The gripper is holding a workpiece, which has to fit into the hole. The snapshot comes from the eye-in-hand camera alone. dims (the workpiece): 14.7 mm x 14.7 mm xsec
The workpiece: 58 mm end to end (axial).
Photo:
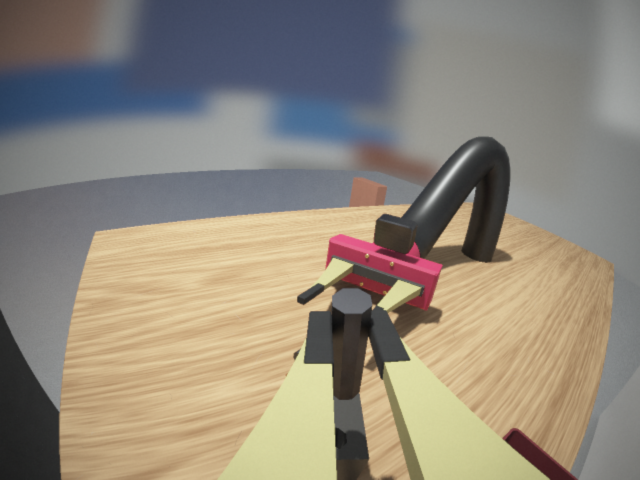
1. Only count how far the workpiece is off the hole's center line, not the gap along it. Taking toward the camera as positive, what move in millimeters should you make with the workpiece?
3.5 mm

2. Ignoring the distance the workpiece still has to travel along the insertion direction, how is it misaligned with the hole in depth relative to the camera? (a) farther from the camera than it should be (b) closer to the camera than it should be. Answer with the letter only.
a

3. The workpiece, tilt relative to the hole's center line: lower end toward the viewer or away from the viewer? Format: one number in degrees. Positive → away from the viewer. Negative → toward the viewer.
+7

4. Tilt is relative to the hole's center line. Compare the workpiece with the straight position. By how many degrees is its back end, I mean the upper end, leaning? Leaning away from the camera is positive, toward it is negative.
-7°

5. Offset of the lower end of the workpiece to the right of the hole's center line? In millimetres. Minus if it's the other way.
-2.4

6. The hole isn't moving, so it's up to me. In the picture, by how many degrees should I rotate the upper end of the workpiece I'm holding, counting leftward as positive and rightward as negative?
-6°

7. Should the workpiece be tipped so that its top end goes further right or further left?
right

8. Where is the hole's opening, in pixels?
(333, 438)

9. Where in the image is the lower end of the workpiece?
(344, 387)

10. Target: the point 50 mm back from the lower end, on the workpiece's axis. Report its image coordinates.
(350, 316)

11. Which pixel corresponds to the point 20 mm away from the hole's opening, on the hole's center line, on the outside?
(339, 421)

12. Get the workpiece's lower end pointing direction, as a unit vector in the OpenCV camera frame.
[0.00, 0.88, 0.48]

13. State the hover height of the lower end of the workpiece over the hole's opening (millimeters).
46.9 mm

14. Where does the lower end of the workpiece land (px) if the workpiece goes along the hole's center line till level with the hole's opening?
(331, 432)

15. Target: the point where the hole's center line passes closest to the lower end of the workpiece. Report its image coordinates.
(347, 394)

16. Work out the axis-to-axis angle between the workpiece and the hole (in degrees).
9°
